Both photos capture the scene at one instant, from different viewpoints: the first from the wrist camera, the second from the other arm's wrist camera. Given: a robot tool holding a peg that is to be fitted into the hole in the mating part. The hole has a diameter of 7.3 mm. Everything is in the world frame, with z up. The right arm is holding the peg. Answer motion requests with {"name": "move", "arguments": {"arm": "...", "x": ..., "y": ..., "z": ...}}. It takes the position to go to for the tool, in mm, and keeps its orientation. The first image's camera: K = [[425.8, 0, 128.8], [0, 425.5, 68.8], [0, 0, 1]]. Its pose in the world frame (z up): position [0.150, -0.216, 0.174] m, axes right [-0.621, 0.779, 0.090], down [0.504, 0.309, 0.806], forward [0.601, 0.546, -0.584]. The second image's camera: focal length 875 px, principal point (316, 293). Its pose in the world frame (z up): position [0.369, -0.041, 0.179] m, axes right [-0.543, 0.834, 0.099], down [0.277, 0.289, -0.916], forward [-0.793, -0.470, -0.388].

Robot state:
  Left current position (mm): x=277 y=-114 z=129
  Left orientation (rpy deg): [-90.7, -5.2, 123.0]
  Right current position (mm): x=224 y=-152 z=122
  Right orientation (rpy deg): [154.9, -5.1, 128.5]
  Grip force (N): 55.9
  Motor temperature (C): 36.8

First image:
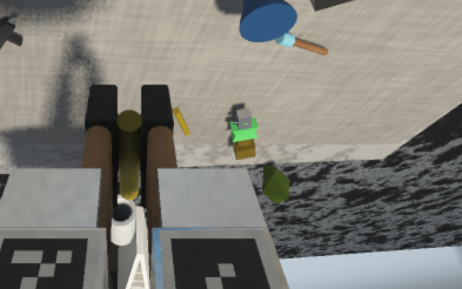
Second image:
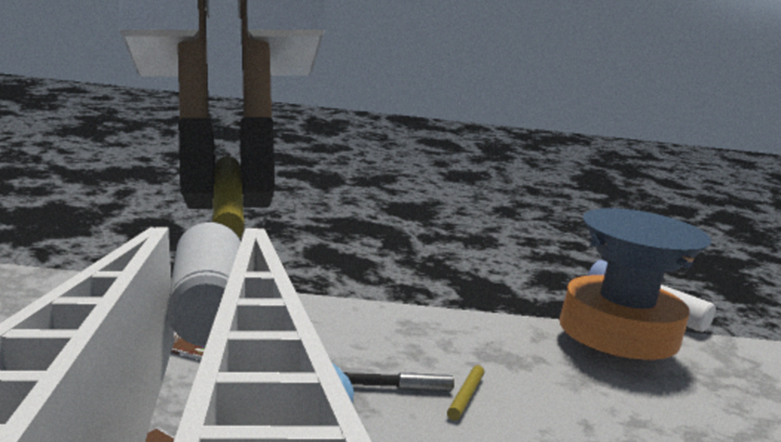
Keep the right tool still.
{"name": "move", "arguments": {"arm": "right", "x": 224, "y": -152, "z": 122}}
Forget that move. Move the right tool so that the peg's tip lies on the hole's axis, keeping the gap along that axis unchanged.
{"name": "move", "arguments": {"arm": "right", "x": 226, "y": -154, "z": 122}}
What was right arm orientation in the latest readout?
[154.9, -5.1, 128.5]
